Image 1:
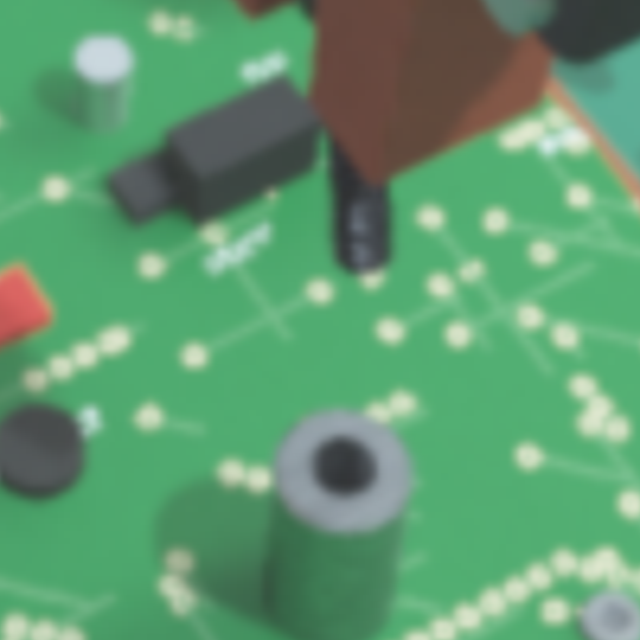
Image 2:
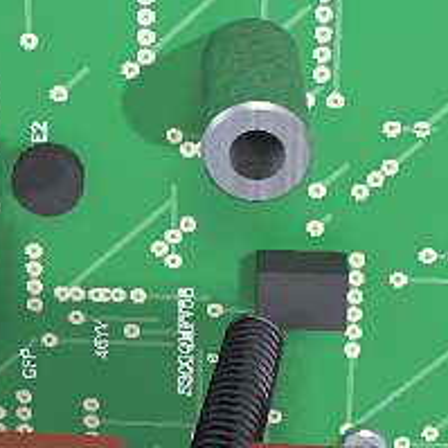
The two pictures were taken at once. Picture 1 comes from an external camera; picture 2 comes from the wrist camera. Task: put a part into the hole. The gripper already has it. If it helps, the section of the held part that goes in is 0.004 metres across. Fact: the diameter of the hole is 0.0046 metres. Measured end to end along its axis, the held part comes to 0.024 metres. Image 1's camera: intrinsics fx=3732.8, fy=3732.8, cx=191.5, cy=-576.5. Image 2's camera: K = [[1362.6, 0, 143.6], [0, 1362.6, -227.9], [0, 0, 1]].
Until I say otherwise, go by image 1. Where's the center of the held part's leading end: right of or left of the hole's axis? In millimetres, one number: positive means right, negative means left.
-0.3
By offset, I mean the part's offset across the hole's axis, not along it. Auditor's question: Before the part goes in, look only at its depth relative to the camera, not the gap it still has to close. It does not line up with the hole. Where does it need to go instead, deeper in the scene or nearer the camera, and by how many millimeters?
Nearer the camera, 0.8 mm
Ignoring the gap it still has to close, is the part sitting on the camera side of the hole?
No
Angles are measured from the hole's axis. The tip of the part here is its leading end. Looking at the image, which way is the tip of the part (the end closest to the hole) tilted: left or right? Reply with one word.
right
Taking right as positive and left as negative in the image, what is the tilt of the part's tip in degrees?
7°
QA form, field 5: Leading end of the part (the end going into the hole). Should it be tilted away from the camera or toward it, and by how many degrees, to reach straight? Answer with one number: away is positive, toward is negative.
9°
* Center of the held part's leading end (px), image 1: (363, 255)
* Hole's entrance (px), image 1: (343, 466)
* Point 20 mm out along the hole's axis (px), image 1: (364, 290)
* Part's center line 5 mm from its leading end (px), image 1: (360, 196)
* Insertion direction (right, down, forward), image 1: [-0.04, 0.73, 0.68]
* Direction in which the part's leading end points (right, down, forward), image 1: [0.07, 0.84, 0.54]
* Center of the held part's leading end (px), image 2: (255, 338)
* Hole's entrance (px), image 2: (256, 155)
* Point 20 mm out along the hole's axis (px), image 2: (266, 317)
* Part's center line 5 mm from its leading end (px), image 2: (240, 390)
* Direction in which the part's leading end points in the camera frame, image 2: [0.25, -0.25, 0.93]
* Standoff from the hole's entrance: 22.5 mm
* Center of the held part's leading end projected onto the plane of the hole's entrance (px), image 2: (246, 152)
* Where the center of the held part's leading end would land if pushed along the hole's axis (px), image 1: (339, 454)
